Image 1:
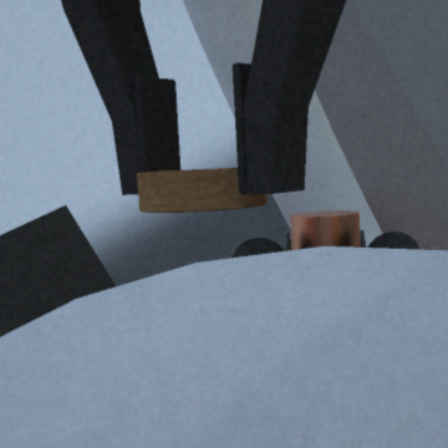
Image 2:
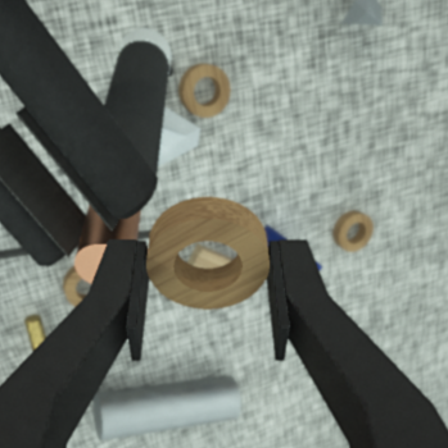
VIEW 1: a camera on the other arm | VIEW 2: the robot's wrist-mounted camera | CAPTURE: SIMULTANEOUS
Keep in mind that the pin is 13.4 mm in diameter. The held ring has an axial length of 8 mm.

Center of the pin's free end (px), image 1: (324, 213)
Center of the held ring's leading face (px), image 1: (204, 207)
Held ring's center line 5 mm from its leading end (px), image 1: (202, 182)
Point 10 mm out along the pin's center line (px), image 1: (322, 161)
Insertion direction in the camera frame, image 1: [0.05, 1.00, 0.07]
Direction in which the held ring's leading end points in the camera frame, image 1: [0.05, 1.00, 0.07]
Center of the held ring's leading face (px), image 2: (207, 244)
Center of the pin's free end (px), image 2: (103, 266)
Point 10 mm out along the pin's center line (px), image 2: (97, 297)
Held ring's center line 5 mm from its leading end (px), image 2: (207, 259)
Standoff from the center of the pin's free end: 1.8 mm
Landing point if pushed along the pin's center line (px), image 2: (207, 238)
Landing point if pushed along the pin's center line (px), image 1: (204, 216)
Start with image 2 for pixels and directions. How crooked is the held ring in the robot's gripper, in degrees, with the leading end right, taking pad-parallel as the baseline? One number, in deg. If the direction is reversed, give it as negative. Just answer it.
0.0
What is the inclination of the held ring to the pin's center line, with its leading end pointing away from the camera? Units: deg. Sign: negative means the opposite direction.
0.0
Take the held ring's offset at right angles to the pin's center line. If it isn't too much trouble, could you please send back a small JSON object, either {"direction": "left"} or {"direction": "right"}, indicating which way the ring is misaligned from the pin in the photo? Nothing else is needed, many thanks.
{"direction": "right"}
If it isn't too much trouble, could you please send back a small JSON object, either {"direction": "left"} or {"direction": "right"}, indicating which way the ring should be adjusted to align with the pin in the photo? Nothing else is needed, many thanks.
{"direction": "left"}
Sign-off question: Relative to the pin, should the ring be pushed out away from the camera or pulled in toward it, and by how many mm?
Out away from the camera, 11.5 mm
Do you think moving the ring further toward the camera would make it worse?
Yes
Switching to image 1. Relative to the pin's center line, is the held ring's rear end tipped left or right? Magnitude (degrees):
0.0°
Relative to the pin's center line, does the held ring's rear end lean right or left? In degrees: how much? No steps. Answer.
0.0°
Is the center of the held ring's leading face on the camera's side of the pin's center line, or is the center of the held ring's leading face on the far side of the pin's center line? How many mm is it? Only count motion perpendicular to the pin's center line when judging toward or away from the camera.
Far side, 9.2 mm
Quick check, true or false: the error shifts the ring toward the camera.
False
